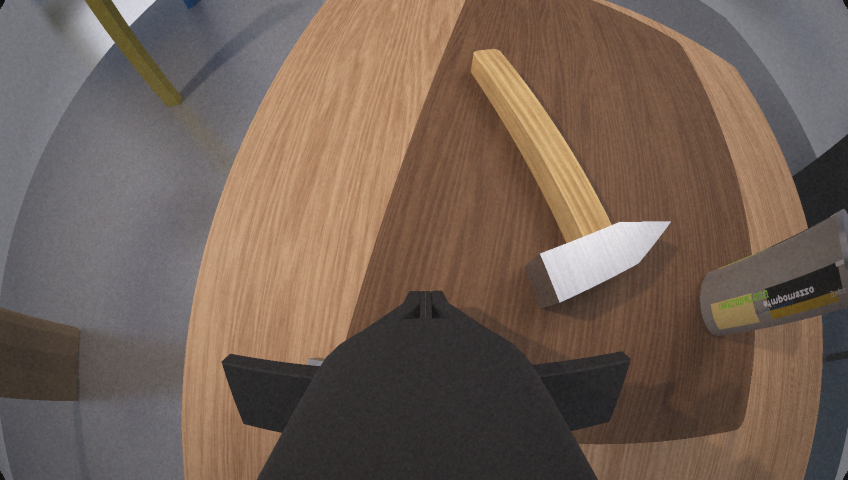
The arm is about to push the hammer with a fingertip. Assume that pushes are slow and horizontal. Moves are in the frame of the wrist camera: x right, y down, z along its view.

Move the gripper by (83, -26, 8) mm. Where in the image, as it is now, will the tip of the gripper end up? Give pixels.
(570, 250)

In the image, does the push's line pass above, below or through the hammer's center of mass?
Through it

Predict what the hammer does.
It slides along with almost no turn.

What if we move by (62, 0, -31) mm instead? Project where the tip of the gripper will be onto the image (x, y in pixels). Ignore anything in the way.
(565, 312)
